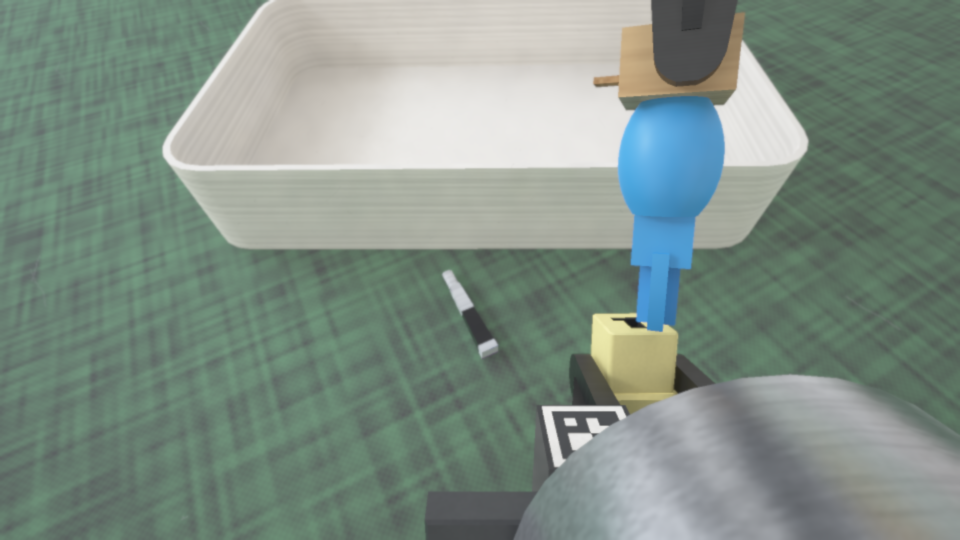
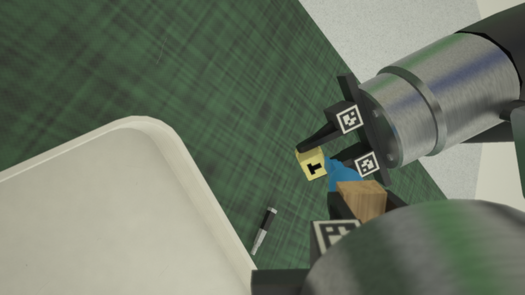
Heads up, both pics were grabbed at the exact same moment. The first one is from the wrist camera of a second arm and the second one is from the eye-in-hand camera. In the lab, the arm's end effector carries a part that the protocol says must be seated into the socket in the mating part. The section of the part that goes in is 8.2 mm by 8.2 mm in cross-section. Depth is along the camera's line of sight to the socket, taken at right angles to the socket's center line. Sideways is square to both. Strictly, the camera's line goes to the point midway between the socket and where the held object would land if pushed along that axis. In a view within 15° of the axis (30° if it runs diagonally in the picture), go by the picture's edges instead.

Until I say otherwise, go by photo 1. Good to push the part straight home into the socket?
Not yet. Twist the part 23° counterclockwise, as seen from its rear end. Shift the part 4.9 mm left and 9.7 mm away from the camera. Then guide it straight in.

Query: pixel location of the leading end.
(655, 325)

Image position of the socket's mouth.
(633, 322)

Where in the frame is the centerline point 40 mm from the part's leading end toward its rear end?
(670, 138)

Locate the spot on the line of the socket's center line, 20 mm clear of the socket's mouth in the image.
(638, 242)

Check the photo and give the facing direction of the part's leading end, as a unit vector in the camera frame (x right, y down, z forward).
[0.00, 0.98, 0.20]

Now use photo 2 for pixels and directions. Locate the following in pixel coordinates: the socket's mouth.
(315, 167)

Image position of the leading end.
(330, 161)

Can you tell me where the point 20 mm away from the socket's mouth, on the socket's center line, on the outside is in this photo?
(320, 181)

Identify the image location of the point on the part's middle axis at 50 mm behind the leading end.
(356, 202)

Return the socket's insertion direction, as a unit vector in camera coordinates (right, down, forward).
[0.03, -0.34, 0.94]

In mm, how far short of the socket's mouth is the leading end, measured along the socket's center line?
2.7 mm

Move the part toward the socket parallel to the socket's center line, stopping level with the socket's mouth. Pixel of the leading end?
(329, 160)

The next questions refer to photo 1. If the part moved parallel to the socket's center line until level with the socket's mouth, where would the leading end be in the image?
(654, 337)
